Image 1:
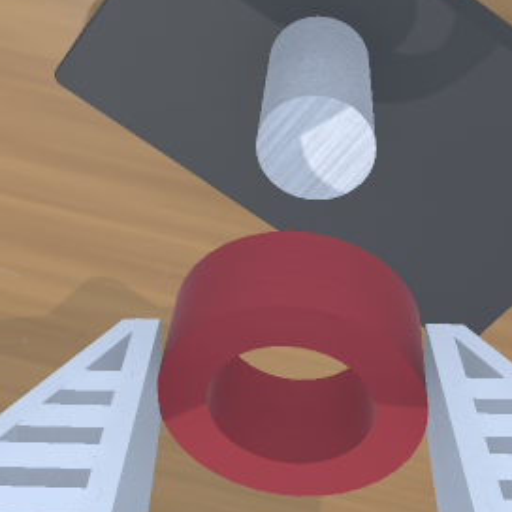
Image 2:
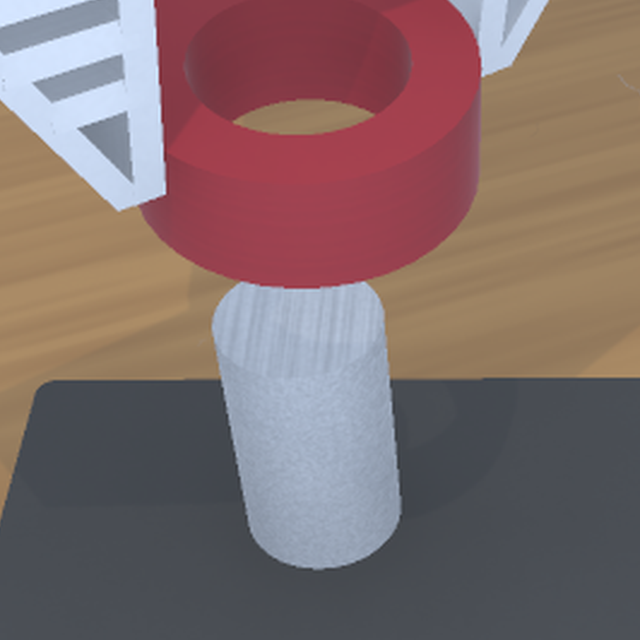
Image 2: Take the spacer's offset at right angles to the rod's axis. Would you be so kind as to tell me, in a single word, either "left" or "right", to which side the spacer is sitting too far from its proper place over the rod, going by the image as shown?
right

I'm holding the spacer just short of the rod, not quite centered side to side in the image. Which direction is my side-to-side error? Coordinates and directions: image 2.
Rightward.

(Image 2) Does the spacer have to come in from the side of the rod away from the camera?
No

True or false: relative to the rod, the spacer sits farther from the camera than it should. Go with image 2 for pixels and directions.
False

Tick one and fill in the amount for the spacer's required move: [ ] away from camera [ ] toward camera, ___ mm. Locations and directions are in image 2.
Away from camera, 10.6 mm

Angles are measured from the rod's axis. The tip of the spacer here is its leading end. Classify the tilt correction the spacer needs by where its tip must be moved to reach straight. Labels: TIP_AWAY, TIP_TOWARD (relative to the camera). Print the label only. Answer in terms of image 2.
TIP_TOWARD

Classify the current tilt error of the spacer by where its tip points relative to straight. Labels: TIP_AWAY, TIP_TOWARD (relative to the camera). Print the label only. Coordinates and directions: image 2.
TIP_AWAY

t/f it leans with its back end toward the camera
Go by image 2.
true
